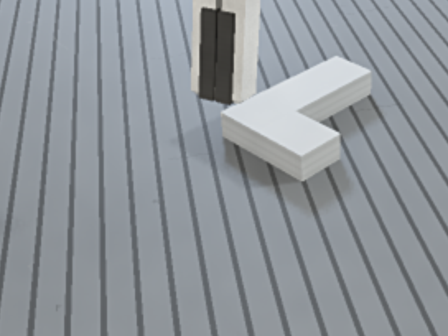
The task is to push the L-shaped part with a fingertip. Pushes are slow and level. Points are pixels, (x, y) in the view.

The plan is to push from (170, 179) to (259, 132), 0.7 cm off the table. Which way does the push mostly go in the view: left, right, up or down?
right

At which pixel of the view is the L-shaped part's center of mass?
(299, 113)

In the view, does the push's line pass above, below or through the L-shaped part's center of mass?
Through it

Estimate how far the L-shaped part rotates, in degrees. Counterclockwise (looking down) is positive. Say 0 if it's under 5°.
0
